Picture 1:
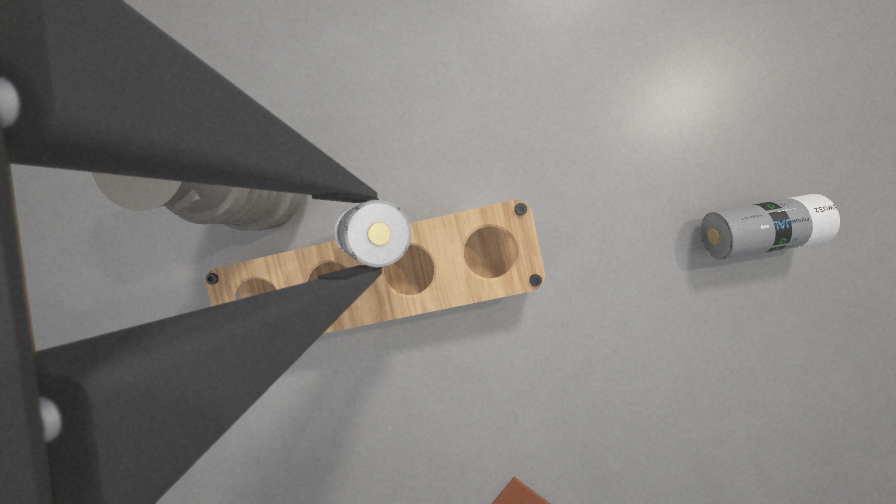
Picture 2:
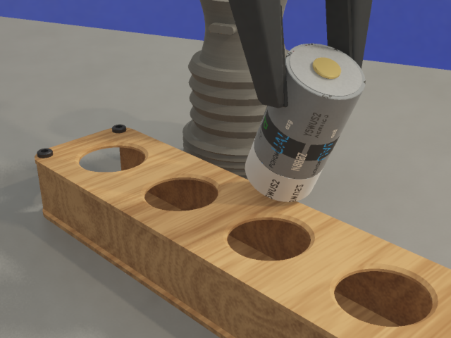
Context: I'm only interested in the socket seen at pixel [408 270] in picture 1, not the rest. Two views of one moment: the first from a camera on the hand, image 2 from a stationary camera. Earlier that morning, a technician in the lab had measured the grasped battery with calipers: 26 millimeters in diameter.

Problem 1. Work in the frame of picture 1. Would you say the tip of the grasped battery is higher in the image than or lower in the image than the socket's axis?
higher
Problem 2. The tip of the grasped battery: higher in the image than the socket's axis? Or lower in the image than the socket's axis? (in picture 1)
higher
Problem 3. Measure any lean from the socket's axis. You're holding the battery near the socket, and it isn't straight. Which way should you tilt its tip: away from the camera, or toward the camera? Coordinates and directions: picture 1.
toward
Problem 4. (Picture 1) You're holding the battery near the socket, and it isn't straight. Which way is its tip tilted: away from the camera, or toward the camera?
away
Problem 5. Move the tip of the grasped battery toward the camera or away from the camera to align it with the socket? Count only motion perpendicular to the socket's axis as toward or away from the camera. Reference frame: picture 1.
toward
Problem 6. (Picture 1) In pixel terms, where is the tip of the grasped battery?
(361, 232)
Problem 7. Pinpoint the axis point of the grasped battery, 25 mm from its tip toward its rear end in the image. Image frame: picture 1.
(368, 233)
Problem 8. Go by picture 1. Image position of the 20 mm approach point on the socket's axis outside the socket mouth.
(400, 275)
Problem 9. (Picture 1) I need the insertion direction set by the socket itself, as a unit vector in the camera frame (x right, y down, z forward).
[0.08, -0.08, 0.99]
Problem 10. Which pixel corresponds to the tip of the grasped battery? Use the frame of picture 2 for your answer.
(279, 174)
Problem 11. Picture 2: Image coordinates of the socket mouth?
(268, 235)
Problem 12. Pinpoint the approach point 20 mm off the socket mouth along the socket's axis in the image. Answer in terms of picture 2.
(269, 180)
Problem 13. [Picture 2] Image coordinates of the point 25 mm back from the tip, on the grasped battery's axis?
(300, 126)
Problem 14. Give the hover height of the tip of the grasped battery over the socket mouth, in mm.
7 mm
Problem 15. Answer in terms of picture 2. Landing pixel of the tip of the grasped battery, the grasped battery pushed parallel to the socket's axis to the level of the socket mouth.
(278, 192)
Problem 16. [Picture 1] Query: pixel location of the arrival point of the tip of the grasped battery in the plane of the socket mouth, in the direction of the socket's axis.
(365, 232)
